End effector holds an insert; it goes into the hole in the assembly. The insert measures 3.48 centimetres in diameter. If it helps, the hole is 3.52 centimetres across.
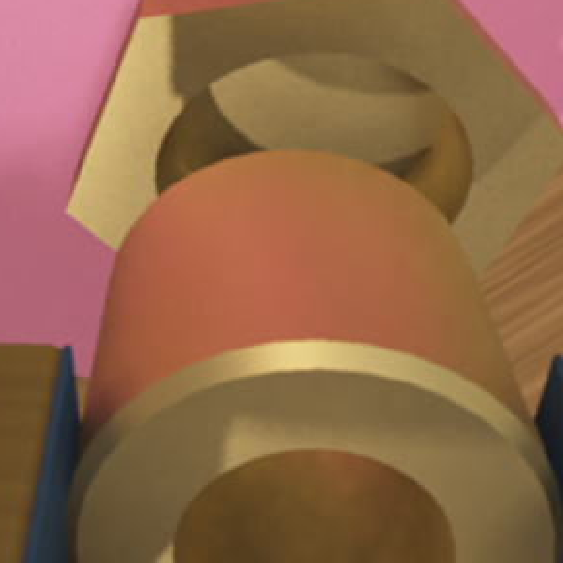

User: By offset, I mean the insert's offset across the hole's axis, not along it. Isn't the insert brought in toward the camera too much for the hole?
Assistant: No
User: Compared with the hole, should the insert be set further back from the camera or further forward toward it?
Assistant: Further forward
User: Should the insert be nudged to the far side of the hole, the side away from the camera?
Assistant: No
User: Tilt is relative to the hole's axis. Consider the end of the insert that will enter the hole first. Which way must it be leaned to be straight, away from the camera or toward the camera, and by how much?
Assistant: Toward the camera, 10°
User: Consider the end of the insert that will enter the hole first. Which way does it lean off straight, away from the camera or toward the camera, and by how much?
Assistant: Away from the camera, 10°
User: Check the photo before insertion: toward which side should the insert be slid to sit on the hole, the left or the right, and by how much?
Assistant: The right, 3.8 mm
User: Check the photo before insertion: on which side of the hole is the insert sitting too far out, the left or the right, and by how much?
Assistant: The left, 3.8 mm
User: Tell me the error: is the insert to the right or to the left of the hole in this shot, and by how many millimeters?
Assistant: To the left, 3.8 millimeters
